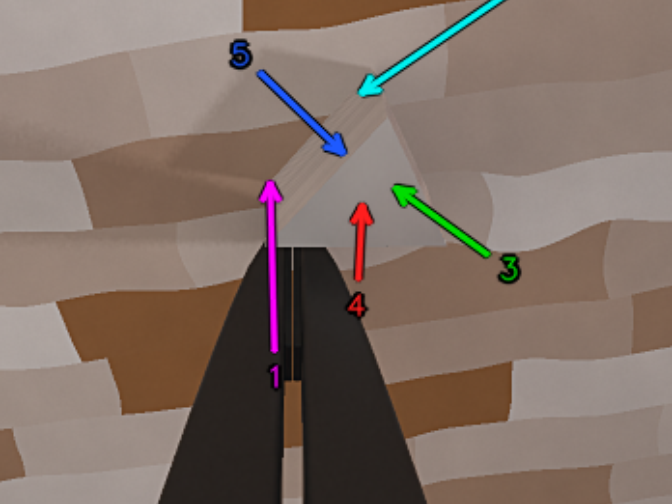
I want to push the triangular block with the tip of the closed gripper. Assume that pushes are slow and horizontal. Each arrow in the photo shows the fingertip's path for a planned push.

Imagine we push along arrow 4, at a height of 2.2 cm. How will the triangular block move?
It slides along with almost no turn.
